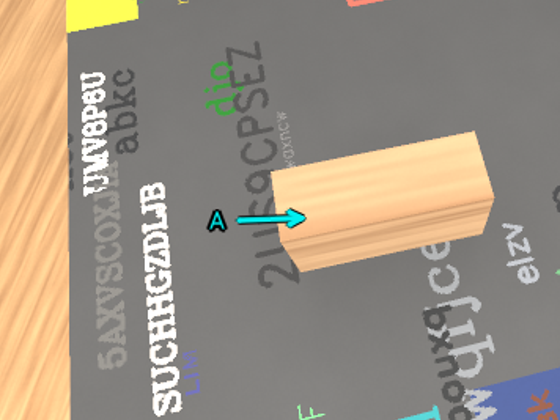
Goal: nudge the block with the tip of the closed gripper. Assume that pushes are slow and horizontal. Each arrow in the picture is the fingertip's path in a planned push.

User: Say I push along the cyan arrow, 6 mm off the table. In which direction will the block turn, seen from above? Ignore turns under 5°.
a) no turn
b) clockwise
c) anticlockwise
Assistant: a
